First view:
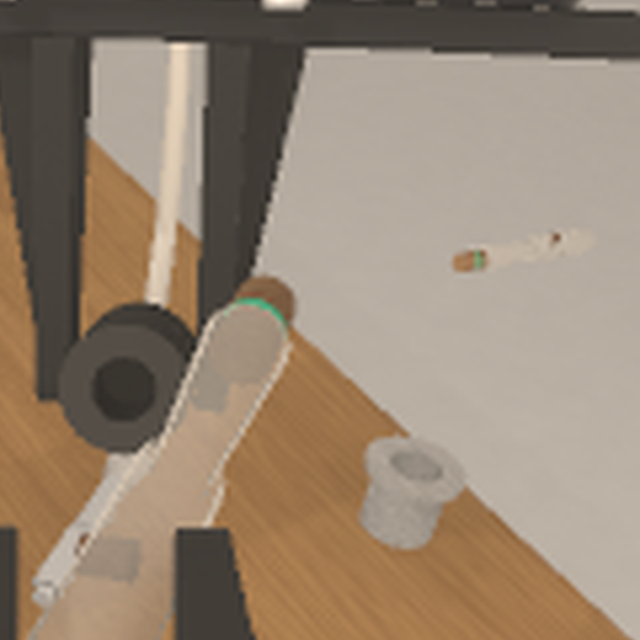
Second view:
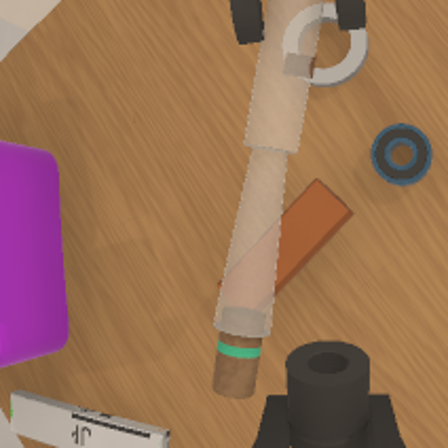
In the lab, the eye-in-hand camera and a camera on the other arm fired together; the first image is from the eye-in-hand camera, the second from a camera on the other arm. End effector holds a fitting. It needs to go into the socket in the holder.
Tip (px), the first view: (266, 303)
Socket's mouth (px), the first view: (124, 390)
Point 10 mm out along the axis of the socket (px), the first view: (115, 405)
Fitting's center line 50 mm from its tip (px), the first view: (154, 525)
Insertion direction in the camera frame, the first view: [0.11, -0.01, 0.99]
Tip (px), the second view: (232, 391)
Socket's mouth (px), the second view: (327, 362)
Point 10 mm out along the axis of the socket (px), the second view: (327, 315)
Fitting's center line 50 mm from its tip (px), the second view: (279, 98)
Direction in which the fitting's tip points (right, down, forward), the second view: [-0.16, 0.98, 0.05]
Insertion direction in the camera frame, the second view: [0.02, 0.94, 0.34]
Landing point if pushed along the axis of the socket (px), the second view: (233, 397)
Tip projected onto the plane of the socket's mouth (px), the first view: (266, 302)
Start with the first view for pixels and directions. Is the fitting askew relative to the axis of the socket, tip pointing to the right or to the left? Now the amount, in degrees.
Right, 11.0 degrees
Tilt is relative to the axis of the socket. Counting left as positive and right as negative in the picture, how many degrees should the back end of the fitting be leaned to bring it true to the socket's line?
-11.0°
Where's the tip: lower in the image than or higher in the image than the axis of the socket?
Higher
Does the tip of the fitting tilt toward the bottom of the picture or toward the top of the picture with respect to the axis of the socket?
Up
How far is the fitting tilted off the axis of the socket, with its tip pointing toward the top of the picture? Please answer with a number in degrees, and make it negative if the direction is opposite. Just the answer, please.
16.5
